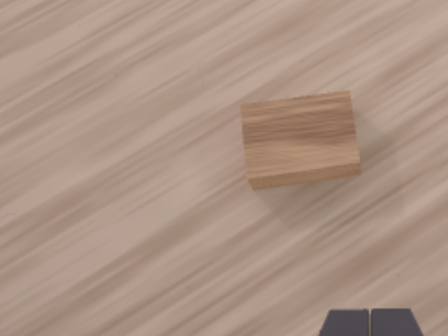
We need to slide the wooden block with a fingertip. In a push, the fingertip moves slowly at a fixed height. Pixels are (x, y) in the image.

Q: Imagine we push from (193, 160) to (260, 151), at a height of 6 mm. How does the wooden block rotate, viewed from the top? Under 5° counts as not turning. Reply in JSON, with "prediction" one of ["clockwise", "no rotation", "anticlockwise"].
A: {"prediction": "no rotation"}
